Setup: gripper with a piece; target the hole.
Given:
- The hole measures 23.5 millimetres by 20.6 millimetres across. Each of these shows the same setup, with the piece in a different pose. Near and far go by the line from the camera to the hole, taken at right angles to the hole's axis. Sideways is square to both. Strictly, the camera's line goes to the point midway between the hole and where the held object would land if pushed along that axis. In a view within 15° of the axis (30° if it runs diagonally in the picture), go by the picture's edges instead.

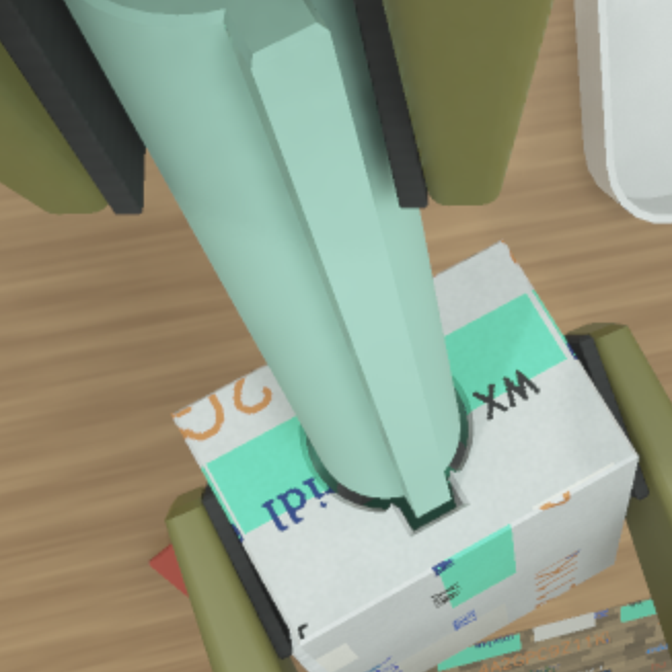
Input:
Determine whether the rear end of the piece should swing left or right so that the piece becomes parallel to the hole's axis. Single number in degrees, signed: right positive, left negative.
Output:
0
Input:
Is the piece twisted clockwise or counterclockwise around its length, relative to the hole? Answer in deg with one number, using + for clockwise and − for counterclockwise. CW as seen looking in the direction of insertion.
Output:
0
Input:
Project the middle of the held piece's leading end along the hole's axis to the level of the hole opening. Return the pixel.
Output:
[389, 434]

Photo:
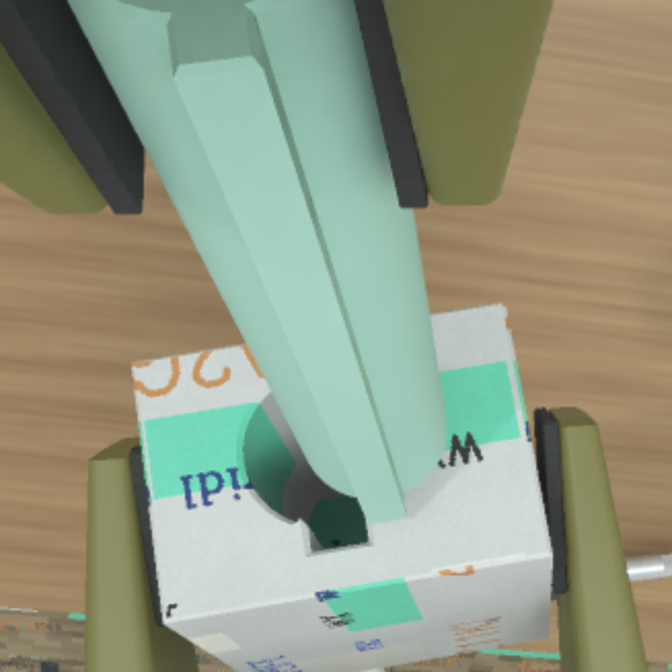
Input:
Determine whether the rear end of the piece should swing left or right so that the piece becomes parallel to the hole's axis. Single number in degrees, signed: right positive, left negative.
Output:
-1
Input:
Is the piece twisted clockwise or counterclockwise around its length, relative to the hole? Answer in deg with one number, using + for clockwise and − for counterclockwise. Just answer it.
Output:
1
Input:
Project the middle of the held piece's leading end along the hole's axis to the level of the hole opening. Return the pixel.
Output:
[376, 436]

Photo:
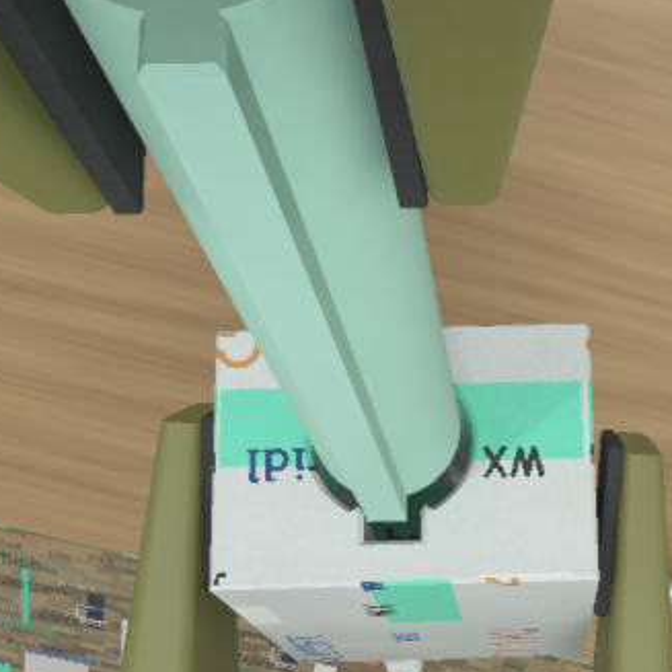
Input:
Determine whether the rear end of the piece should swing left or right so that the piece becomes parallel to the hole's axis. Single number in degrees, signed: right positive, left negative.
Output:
0
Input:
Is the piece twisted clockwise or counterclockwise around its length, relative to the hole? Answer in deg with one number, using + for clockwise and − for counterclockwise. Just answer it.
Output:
0
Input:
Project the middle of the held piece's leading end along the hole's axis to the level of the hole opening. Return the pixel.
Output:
[391, 439]

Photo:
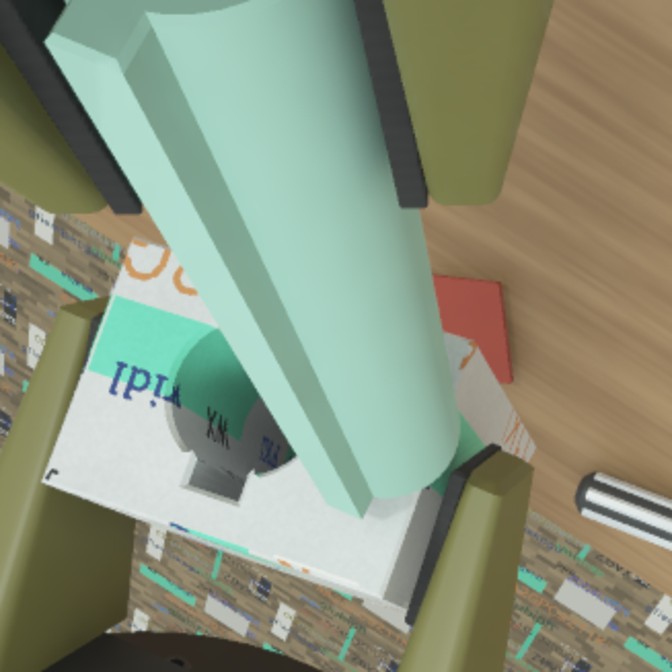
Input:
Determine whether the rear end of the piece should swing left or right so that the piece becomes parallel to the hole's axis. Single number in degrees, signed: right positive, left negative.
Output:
-7
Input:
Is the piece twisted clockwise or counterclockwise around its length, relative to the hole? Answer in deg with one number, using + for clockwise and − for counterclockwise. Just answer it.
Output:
5
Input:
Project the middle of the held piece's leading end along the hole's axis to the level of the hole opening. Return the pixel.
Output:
[390, 432]

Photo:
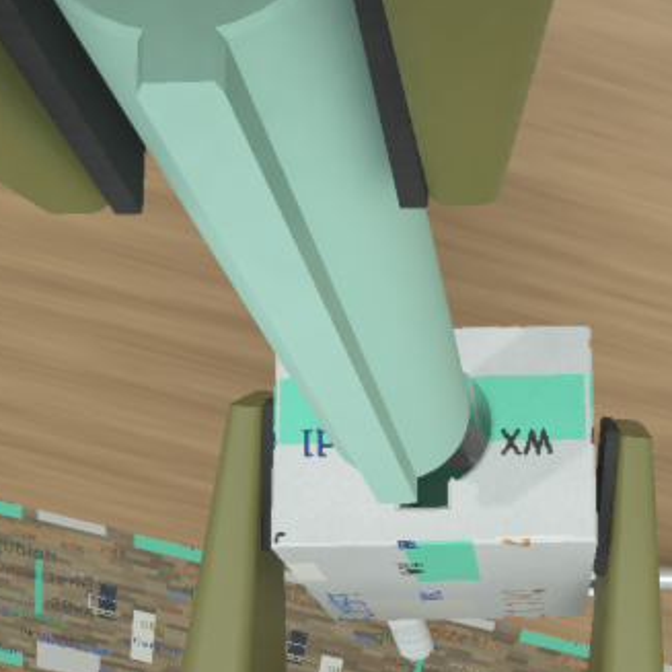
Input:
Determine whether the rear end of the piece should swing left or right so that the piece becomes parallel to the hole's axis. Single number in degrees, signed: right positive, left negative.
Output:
1
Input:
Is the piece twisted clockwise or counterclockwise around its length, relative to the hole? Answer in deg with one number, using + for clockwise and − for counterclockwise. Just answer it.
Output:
-1
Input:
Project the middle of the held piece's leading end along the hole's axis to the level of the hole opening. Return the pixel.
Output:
[421, 485]

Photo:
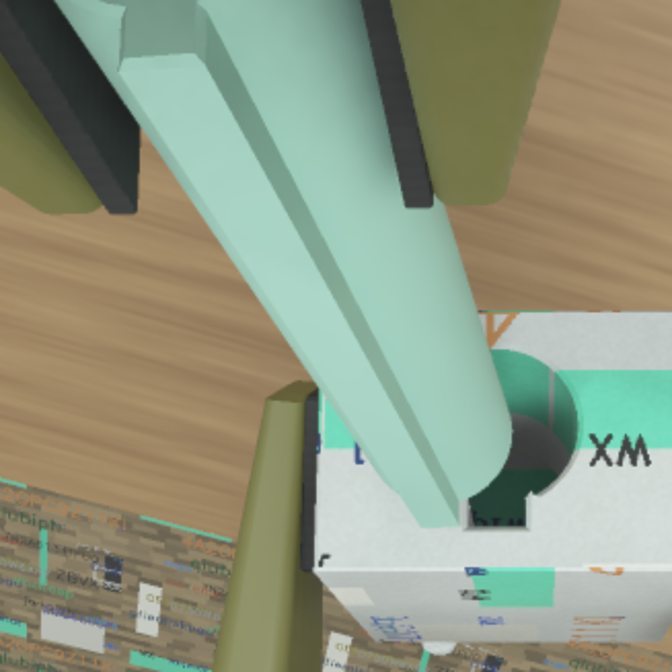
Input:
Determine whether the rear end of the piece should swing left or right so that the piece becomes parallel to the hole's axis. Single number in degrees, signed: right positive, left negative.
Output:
5
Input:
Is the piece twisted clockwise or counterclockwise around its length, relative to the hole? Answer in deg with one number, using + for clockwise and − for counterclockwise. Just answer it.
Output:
-2
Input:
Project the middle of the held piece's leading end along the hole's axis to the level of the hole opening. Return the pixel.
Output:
[441, 442]

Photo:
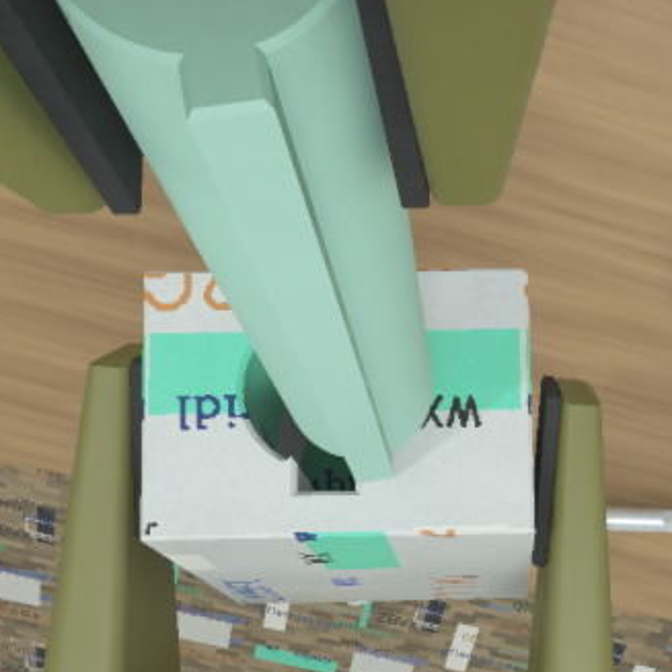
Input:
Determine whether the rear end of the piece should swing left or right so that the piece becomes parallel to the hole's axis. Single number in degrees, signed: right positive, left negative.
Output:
0
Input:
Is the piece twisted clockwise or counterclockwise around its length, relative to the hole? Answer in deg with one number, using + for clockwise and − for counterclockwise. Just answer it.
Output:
-9
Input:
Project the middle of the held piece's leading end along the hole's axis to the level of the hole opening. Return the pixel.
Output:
[360, 389]
